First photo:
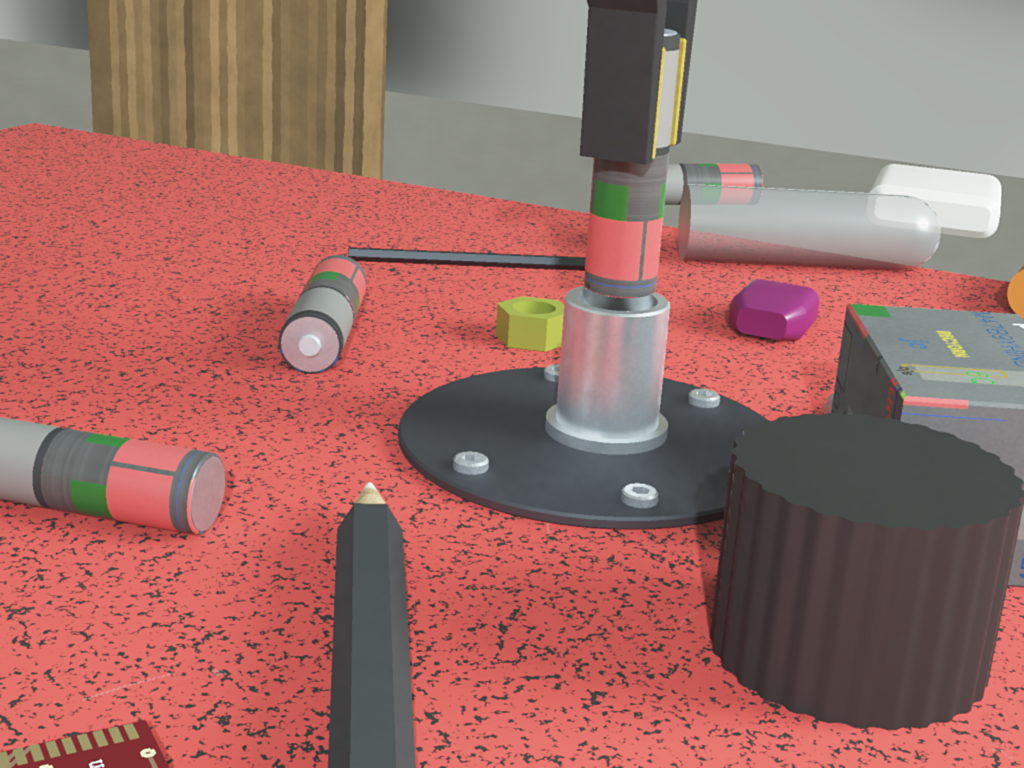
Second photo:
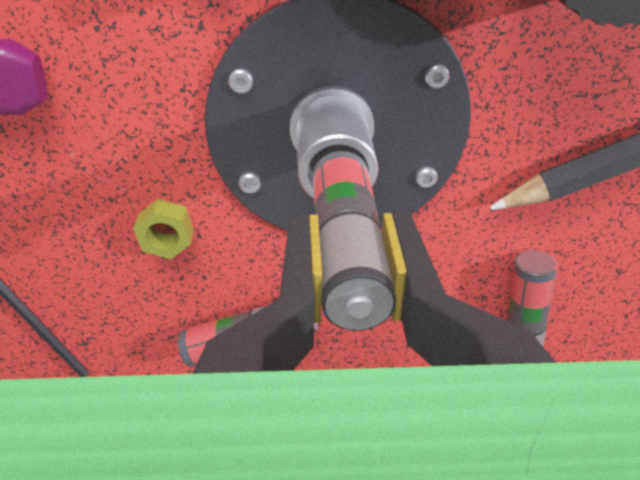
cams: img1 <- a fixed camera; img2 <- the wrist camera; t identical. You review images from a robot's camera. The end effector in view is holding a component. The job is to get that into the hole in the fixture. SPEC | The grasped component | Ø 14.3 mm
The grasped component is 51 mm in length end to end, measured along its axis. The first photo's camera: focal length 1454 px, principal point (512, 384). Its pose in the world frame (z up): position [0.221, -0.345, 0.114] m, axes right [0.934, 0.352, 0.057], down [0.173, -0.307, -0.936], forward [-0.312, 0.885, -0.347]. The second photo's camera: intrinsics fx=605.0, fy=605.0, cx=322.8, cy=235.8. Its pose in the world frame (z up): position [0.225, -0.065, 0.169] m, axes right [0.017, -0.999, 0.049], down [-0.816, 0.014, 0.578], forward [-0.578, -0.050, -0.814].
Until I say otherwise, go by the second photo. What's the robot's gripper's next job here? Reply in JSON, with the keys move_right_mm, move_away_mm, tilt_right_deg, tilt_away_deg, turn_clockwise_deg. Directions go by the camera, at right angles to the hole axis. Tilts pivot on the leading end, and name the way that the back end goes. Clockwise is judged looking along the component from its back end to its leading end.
{"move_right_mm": -0.5, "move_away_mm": 0.3, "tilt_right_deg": 0, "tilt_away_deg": 0, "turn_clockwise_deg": 0}
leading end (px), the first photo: (619, 288)
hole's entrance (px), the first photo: (617, 298)
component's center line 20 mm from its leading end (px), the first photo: (628, 188)
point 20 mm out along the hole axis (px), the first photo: (625, 200)
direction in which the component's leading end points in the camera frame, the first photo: [-0.06, 0.94, 0.35]
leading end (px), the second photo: (340, 175)
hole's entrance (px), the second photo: (338, 172)
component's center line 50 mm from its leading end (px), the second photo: (359, 305)
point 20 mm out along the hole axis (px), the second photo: (344, 214)
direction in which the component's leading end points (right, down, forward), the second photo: [-0.05, -0.58, 0.81]
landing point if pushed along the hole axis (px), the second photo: (339, 170)
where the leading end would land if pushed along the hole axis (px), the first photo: (618, 299)
